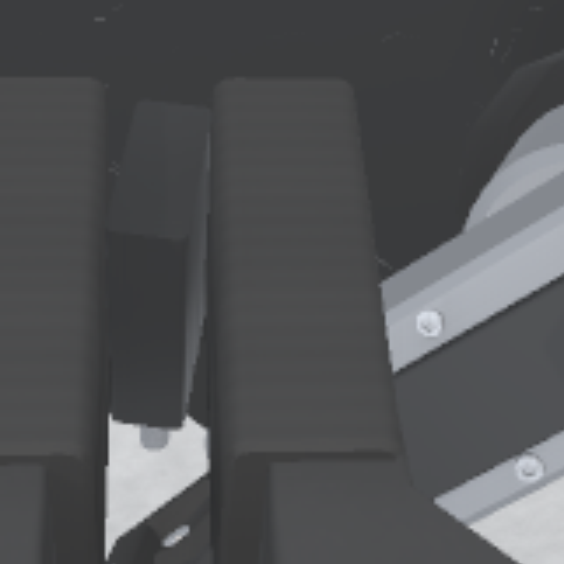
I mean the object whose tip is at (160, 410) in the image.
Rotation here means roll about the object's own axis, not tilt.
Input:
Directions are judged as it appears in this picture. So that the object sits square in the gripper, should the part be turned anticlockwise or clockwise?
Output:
Anticlockwise
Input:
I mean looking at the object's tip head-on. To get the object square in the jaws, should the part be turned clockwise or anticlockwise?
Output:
Clockwise
